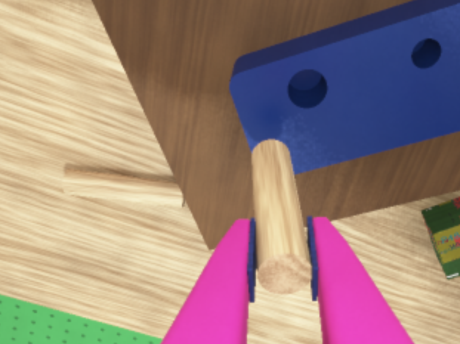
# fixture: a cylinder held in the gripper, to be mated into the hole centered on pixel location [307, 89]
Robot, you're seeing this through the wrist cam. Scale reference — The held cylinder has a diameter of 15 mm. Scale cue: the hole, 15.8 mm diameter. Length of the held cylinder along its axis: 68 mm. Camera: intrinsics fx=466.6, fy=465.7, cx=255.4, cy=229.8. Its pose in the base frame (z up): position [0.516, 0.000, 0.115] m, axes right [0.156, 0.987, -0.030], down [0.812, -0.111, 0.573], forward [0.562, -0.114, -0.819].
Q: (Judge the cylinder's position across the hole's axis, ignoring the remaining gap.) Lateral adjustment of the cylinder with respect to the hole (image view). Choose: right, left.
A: Right
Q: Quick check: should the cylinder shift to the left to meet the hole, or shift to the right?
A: It should shift to the right.
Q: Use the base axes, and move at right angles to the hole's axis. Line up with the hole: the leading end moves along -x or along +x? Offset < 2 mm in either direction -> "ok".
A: -x
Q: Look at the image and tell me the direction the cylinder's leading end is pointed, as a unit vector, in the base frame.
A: [-0.03, -0.06, -1.00]
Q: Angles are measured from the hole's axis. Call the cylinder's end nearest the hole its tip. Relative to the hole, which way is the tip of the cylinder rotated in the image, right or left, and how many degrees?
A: Left, 3 degrees
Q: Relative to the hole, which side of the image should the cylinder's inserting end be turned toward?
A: Right
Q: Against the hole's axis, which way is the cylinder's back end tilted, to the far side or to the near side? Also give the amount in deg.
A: far side, 2°
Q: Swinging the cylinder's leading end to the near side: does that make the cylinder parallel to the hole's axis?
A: no
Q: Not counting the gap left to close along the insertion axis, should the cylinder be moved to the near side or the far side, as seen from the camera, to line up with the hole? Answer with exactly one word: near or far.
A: near
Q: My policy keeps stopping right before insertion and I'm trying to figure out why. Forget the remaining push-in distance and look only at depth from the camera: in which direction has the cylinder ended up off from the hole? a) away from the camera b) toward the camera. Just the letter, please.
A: a
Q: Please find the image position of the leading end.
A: [270, 157]
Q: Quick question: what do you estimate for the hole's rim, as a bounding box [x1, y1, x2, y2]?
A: [287, 69, 327, 108]
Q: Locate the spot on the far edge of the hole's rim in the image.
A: [308, 108]
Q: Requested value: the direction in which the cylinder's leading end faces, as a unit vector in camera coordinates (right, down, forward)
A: [-0.03, -0.59, 0.81]
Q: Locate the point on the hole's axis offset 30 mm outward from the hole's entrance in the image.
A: [312, 117]
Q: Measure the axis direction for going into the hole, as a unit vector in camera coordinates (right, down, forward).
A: [0.03, -0.57, 0.82]
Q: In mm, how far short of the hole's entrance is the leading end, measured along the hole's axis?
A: 21 mm
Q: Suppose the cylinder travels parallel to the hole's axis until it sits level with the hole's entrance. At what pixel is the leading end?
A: [270, 135]
